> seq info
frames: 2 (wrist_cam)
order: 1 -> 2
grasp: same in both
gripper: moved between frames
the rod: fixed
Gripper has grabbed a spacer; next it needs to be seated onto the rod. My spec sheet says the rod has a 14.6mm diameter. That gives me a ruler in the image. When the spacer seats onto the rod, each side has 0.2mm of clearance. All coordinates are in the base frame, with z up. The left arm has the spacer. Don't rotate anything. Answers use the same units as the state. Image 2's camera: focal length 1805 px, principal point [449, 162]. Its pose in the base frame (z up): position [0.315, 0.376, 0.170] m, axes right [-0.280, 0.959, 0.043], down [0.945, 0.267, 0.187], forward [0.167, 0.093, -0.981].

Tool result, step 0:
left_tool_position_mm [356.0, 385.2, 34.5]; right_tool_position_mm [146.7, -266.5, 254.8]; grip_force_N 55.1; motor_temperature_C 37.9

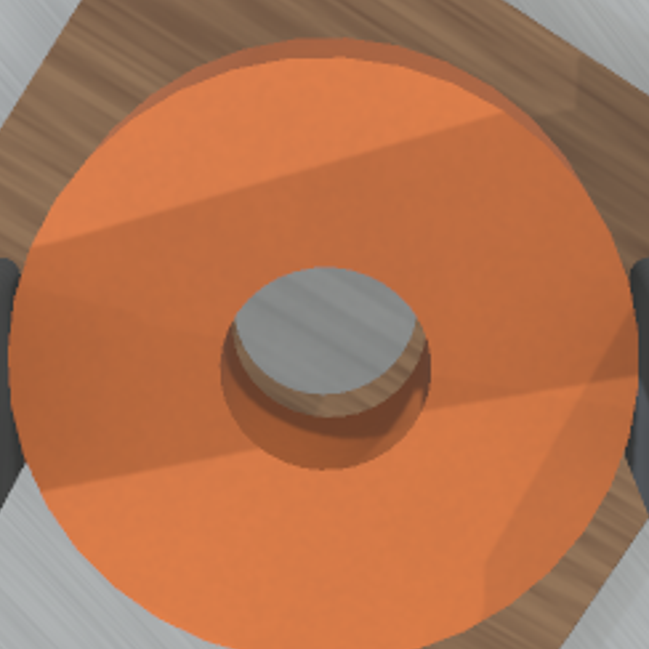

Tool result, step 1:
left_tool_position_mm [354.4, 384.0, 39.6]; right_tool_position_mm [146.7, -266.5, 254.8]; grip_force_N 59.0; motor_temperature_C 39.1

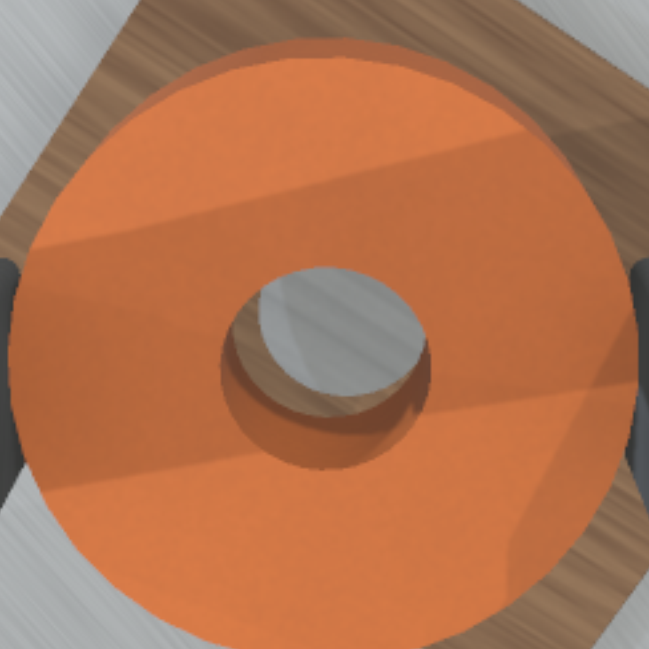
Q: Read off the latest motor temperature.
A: 39.1 C
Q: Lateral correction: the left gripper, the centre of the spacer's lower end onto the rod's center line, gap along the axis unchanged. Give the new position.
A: [355.4, 385.6, 39.6]
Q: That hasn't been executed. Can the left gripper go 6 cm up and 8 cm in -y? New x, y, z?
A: [354.4, 304.0, 99.6]
